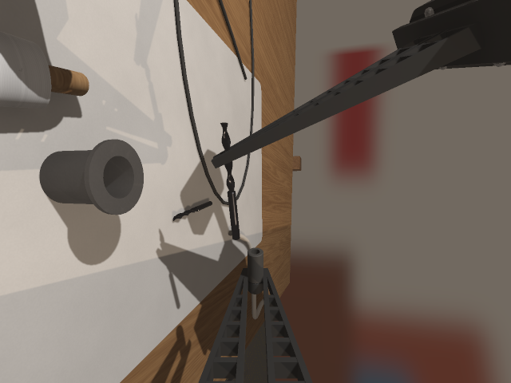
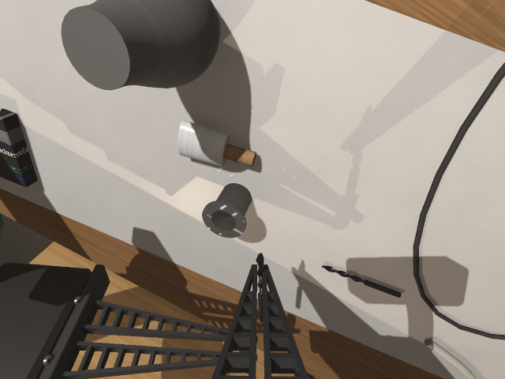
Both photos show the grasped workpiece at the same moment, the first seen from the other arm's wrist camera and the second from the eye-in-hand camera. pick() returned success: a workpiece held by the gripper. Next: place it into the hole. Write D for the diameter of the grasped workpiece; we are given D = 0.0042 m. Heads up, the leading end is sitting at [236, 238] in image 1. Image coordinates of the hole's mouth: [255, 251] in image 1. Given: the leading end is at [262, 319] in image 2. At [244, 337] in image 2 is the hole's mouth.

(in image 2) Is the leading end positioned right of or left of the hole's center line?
right

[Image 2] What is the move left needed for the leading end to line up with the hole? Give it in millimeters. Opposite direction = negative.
11.6

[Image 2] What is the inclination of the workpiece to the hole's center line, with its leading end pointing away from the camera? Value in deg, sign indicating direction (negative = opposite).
-4

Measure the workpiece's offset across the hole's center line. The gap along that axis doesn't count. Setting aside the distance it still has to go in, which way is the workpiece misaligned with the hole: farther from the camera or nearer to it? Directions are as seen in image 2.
Farther

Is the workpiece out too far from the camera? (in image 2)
Yes

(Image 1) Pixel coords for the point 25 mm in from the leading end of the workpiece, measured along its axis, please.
[231, 195]

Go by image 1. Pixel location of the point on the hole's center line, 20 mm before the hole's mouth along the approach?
[255, 215]

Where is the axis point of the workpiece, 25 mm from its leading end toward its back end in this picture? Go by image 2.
[261, 297]

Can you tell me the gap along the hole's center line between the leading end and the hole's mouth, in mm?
1.0 mm

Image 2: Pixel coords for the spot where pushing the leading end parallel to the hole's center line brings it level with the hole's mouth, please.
[262, 320]

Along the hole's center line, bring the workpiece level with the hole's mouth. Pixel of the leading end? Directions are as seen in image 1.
[236, 240]

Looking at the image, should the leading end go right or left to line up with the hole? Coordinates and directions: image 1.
right

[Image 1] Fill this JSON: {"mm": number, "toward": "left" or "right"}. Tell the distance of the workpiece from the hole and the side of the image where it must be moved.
{"mm": 9.8, "toward": "right"}
